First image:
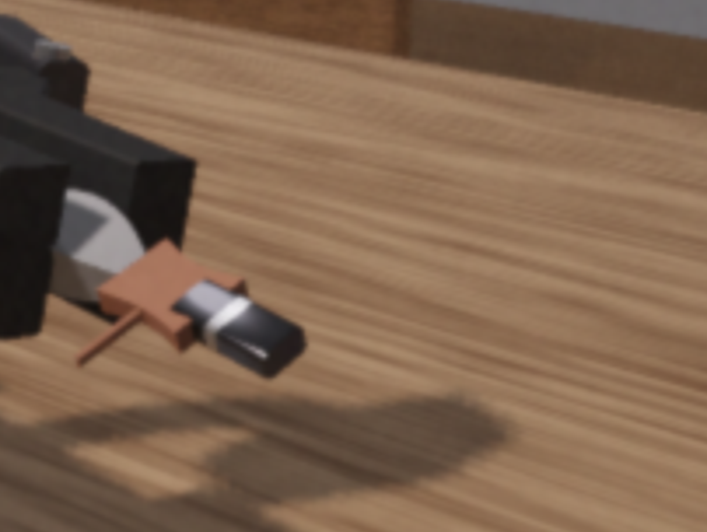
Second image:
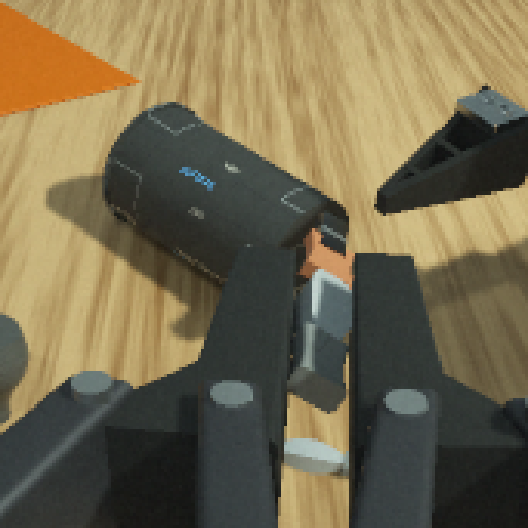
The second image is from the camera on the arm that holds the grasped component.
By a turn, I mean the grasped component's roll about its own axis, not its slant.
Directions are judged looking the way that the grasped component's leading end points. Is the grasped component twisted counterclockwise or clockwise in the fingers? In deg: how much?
Clockwise, 30°

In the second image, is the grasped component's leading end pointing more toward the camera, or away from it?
Away
